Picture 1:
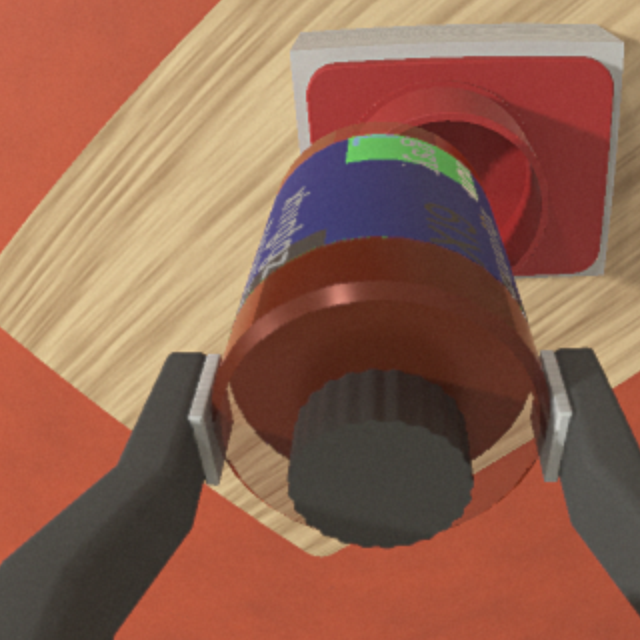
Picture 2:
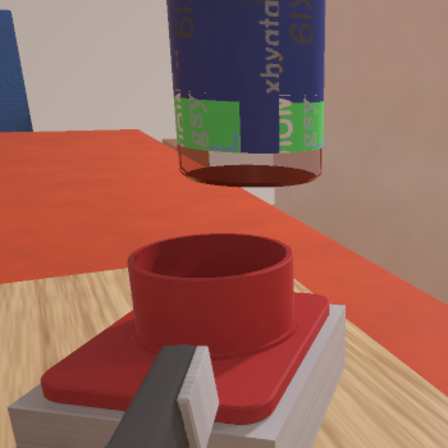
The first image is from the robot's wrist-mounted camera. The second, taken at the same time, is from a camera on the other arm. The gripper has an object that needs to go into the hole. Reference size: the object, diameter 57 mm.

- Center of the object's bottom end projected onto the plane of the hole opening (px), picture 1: (381, 181)
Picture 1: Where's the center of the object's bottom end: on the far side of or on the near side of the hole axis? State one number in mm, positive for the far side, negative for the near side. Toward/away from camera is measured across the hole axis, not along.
-12
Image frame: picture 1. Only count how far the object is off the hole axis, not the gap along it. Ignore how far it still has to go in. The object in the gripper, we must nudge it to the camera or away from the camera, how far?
Away from the camera, 12 mm.
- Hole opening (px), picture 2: (212, 253)
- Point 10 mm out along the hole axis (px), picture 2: (210, 228)
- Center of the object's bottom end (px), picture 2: (252, 175)
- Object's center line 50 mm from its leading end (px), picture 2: (248, 40)
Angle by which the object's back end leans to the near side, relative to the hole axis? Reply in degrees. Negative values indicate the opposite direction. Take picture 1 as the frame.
1
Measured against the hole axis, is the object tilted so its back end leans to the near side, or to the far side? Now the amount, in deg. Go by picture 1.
Near side, 1°
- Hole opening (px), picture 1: (447, 211)
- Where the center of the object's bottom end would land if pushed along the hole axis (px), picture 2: (255, 242)
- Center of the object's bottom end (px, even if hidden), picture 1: (381, 222)
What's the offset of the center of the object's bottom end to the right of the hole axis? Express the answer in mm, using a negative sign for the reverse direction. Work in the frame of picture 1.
-19
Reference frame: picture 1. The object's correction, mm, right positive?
19 mm
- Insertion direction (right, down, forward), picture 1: [0.00, -0.54, 0.84]
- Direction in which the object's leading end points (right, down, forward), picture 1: [0.00, -0.52, 0.85]
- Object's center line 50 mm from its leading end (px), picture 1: (381, 326)
